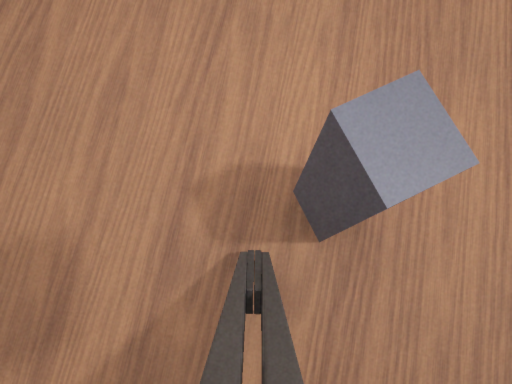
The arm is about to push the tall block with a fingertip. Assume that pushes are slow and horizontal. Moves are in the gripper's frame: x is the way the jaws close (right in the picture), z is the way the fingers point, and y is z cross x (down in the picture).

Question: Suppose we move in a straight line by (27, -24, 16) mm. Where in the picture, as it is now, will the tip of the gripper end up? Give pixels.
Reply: (325, 188)

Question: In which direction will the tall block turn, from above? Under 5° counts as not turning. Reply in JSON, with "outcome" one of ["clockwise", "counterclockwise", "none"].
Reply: {"outcome": "clockwise"}
